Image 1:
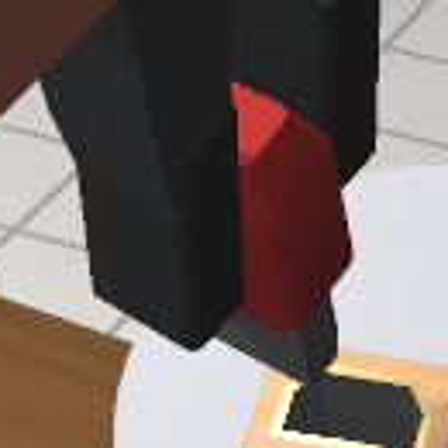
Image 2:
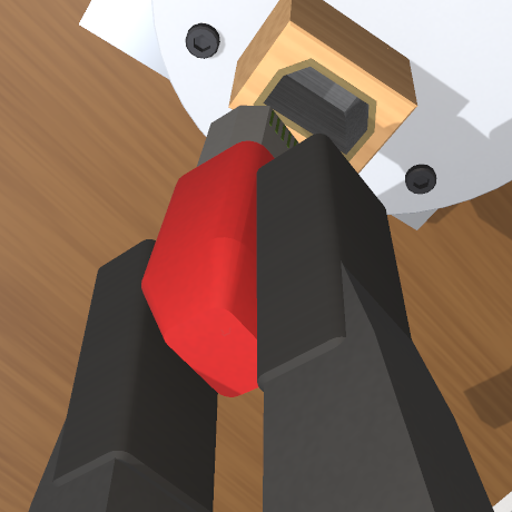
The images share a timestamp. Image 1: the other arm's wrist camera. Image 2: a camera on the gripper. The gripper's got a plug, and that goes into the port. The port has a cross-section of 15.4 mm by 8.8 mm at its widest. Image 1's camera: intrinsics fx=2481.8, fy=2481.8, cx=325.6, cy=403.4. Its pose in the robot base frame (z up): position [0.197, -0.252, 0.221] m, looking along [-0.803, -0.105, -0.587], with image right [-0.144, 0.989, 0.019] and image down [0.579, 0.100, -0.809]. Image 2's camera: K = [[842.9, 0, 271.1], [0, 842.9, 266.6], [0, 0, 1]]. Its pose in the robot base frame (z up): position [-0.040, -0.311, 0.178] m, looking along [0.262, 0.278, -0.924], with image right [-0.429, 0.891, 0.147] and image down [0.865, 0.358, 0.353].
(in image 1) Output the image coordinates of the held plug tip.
(278, 334)

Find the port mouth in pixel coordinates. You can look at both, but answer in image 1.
(356, 410)

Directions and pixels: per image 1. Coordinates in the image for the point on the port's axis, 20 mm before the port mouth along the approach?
(344, 306)

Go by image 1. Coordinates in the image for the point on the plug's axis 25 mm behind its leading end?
(243, 199)

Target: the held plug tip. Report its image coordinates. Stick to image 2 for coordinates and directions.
(268, 148)

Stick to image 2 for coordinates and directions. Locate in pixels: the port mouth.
(322, 107)

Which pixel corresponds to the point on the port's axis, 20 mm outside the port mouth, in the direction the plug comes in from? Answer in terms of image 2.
(321, 179)

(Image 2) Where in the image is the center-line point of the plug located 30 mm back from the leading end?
(236, 297)

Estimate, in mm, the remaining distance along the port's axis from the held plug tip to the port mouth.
15.9 mm

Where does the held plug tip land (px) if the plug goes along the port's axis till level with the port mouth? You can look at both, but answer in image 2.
(274, 94)

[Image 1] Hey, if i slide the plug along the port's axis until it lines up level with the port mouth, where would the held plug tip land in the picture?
(291, 415)

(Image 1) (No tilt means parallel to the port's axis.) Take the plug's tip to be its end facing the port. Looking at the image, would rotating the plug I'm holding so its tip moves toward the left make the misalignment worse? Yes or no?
No

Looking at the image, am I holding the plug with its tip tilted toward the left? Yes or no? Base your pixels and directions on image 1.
No

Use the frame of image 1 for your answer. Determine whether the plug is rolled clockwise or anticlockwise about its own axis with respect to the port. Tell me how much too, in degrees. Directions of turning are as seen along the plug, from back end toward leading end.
Clockwise, 20 deg

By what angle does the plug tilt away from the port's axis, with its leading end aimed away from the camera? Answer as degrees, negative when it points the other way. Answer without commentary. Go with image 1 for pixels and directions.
2

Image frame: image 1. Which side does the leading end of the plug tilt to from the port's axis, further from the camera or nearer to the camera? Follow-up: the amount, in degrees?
Further, 2 deg

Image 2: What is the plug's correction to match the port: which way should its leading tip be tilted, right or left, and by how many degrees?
Left, 3 degrees

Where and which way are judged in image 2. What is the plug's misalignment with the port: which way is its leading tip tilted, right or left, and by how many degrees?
Right, 3 degrees
